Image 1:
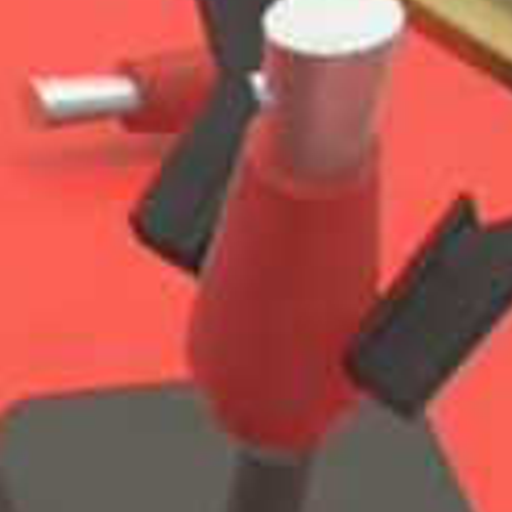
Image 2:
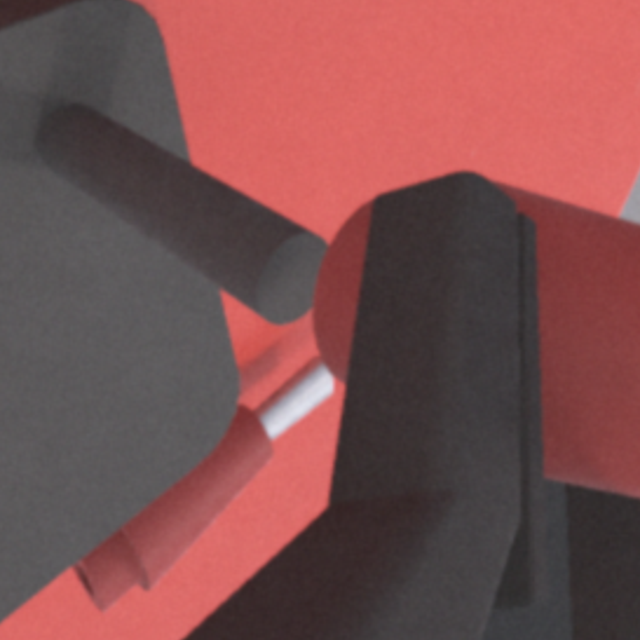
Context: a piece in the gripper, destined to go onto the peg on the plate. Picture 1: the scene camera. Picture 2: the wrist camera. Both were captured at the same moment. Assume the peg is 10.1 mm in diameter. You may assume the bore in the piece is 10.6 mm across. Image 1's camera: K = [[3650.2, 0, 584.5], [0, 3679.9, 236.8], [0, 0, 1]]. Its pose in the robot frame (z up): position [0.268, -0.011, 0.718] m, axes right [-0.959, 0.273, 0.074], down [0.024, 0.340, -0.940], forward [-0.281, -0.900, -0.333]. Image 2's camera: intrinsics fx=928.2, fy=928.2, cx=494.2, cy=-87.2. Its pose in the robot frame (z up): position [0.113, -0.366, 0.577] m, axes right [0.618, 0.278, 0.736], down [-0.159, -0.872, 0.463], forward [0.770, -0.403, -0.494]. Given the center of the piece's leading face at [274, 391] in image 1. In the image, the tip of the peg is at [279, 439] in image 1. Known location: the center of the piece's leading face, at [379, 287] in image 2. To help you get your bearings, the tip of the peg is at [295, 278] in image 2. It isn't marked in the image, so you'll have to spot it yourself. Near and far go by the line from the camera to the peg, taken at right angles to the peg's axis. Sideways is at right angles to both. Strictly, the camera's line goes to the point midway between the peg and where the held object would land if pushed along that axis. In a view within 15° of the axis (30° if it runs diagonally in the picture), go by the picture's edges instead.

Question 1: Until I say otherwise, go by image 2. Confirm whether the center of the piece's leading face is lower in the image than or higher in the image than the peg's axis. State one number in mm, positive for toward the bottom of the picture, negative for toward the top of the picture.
-3.4
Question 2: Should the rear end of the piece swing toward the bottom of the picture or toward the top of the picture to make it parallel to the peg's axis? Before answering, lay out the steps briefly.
Leading end at [379, 287]
20 mm back along its center line: [538, 328]
If it were straight, that would be at [528, 374]
The difference has a component of 44.4 px toward the top of the picture
At about 11.9 px/mm, that's 44.4 / 11.9 = 3.7 mm
Its rear end leans asin(3.7 / 20) = 11° that way, so its leading end points toward the bottom of the picture
So: down
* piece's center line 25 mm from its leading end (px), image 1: [293, 269]
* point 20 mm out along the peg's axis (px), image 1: [305, 326]
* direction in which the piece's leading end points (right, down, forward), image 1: [-0.16, 0.63, 0.76]
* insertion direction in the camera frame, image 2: [-0.75, -0.13, 0.65]
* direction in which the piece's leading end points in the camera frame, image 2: [-0.80, 0.06, 0.60]
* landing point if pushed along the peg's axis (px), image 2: [316, 251]
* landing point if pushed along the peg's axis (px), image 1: [261, 449]
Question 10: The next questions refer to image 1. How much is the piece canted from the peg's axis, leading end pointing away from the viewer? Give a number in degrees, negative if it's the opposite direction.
11
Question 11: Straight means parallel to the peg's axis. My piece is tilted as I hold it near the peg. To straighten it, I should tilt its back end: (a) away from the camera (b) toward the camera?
a
